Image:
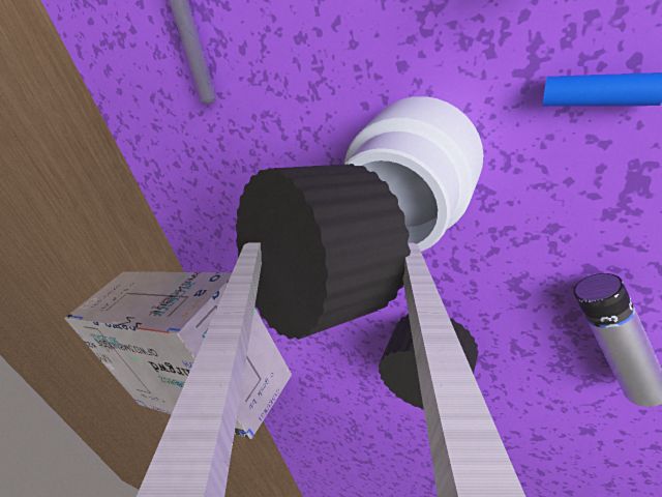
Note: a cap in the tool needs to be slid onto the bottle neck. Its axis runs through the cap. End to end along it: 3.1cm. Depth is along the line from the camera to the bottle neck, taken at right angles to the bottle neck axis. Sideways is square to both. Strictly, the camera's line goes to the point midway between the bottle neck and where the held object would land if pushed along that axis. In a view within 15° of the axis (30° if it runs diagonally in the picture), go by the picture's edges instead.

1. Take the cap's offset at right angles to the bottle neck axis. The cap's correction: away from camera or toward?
Toward the camera.
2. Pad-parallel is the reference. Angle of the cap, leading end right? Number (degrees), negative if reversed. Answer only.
51.2
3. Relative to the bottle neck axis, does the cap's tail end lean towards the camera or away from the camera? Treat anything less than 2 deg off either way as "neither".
towards
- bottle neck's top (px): (387, 206)
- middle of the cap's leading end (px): (352, 239)
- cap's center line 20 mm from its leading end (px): (304, 249)
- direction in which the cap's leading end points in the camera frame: [0.78, -0.17, 0.60]
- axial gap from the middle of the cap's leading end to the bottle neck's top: 22 mm
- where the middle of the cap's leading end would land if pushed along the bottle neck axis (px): (375, 207)
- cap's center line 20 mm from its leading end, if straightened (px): (327, 276)
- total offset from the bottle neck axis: 5 mm
